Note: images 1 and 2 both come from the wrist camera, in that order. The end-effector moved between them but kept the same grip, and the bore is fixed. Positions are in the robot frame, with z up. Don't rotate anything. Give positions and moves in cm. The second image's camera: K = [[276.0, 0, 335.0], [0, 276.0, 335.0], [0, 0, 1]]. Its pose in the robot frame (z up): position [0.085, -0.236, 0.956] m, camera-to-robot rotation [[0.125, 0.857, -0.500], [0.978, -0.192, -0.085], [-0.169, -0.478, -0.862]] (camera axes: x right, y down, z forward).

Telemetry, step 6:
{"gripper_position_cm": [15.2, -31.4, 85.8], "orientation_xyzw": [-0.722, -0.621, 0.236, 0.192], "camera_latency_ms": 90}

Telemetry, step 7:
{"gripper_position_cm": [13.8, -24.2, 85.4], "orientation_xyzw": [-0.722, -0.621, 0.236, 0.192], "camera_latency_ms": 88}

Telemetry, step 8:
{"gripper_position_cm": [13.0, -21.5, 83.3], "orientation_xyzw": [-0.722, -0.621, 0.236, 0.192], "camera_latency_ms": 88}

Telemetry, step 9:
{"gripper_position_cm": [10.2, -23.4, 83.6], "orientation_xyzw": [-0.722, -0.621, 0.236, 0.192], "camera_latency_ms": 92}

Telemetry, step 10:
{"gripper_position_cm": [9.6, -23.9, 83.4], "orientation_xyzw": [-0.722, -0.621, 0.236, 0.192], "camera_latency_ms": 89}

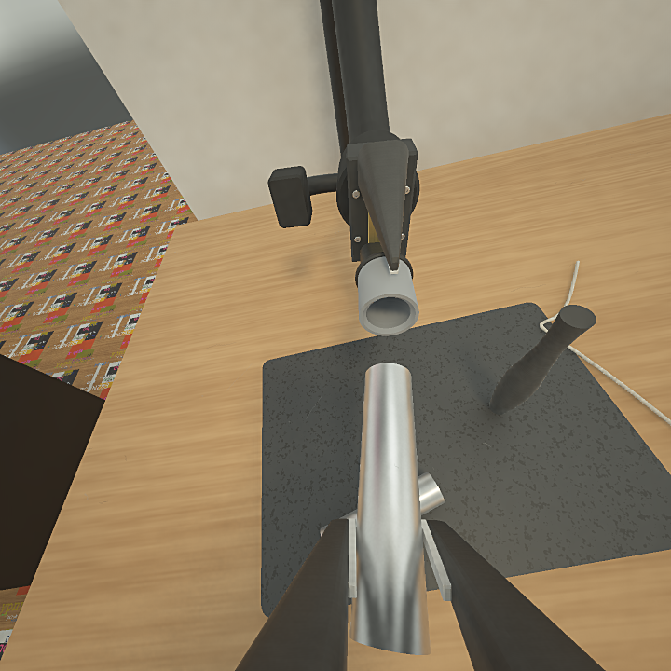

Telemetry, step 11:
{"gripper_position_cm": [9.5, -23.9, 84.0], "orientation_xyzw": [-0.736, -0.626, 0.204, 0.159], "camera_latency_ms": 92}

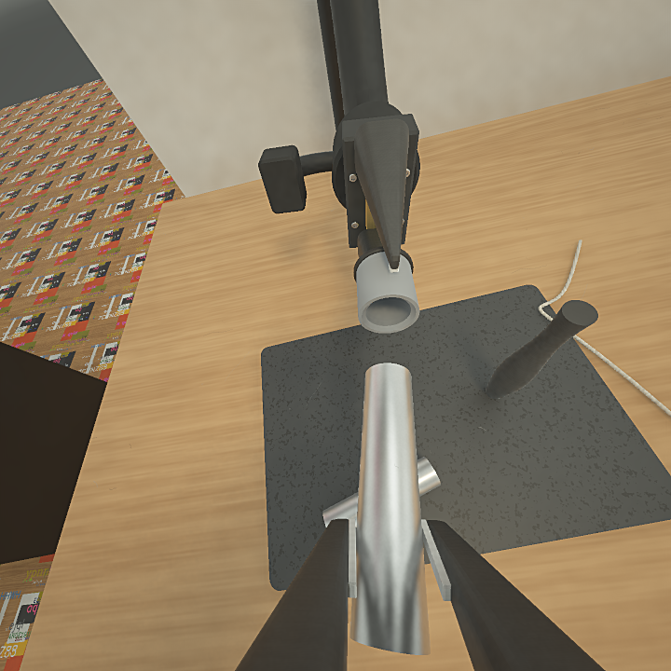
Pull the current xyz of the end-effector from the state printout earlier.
[9.5, -23.9, 84.0]
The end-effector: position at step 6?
[15.2, -31.4, 85.8]
